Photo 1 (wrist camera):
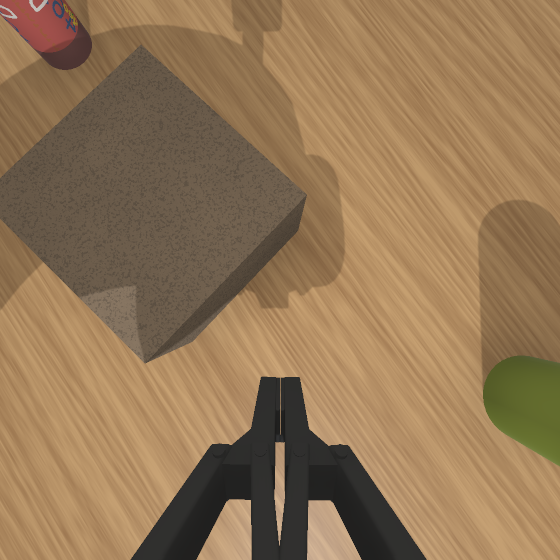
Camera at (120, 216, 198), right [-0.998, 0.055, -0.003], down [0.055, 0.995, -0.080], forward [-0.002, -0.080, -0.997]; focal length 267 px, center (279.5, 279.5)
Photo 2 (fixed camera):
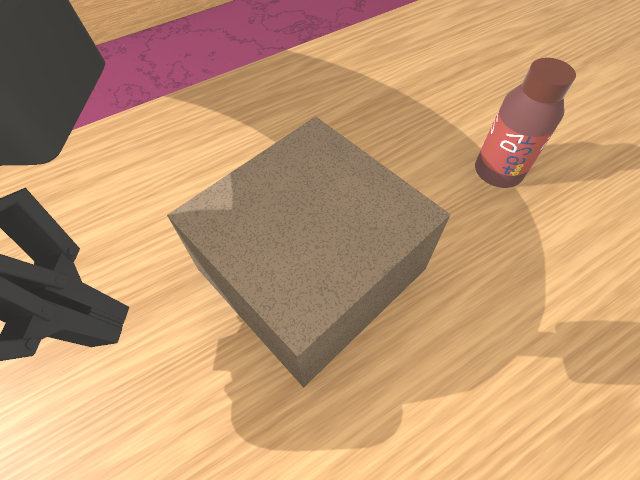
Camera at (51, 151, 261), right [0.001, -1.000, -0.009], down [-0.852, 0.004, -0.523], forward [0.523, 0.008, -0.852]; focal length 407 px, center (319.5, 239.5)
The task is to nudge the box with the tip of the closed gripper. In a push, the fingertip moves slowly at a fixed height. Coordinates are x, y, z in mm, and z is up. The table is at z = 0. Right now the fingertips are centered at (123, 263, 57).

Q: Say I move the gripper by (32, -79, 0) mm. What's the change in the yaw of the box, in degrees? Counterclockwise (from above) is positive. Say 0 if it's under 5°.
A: 9

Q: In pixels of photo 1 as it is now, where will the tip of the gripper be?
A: (213, 243)

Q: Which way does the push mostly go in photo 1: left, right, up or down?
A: up

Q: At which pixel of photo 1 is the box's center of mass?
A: (170, 217)

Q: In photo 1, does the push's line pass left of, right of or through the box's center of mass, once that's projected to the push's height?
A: Right of it

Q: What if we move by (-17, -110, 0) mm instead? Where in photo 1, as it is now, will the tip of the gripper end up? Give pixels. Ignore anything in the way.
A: (299, 183)

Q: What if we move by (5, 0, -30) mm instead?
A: (272, 377)

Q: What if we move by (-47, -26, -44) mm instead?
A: (347, 328)

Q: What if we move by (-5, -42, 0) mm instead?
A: (285, 310)
